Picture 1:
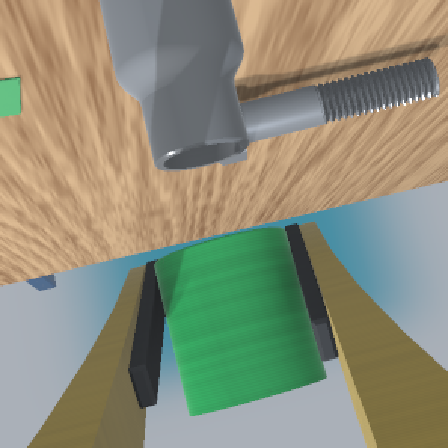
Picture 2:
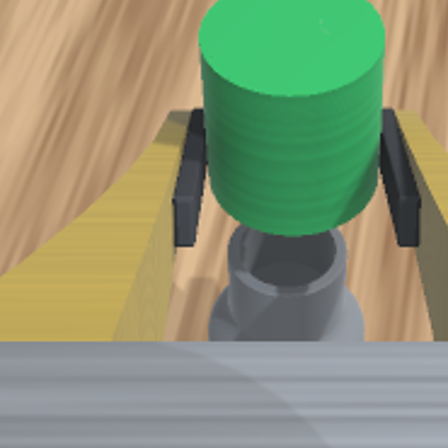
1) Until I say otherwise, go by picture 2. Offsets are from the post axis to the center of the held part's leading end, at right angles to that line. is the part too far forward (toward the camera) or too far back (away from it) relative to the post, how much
too far forward, 0.7 mm

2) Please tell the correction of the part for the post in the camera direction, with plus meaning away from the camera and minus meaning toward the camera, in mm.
+0.7 mm

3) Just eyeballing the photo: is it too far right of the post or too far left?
It's too far right.

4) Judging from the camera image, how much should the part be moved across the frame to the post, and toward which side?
0.7 mm toward the left

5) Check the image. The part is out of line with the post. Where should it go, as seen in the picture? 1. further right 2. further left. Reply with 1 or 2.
2
